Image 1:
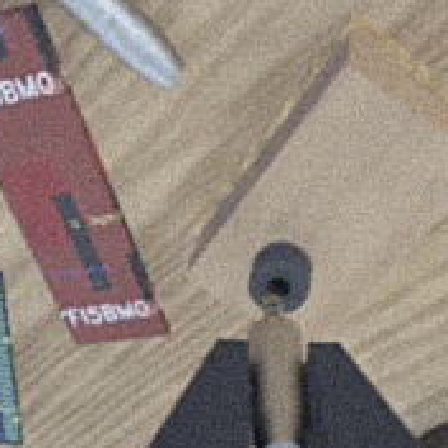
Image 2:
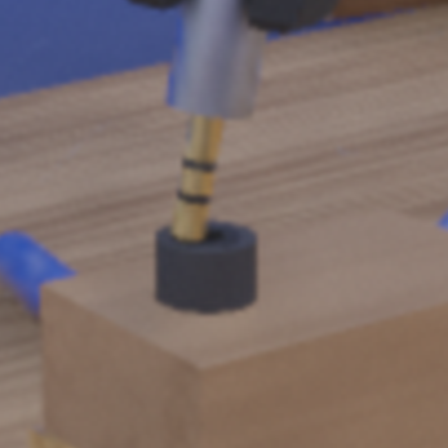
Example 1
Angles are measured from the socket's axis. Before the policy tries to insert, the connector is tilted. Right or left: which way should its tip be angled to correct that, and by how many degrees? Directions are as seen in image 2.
Right, 9 degrees
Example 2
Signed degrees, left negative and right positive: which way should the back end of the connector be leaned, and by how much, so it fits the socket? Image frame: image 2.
-9°
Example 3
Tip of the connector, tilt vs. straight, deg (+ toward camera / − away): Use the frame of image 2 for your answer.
3°
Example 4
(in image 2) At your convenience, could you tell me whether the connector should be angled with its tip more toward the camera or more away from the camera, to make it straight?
Away
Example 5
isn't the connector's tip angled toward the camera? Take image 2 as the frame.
yes
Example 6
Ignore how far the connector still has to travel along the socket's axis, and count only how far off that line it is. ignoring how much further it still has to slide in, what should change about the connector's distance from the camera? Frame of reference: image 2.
make it farther
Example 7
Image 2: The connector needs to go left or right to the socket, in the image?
Right
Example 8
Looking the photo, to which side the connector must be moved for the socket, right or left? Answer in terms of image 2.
Right
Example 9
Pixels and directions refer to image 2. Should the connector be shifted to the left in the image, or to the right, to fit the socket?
It should be shifted to the right.
